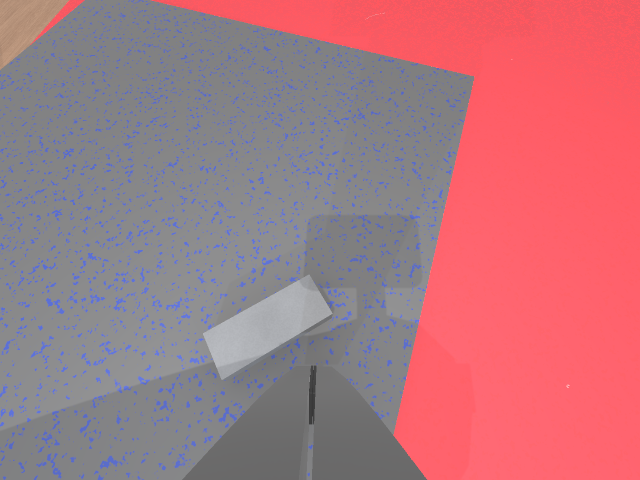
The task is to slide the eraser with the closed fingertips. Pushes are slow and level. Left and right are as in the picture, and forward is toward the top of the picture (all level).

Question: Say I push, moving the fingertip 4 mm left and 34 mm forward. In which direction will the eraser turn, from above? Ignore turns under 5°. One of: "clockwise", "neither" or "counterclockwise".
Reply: counterclockwise
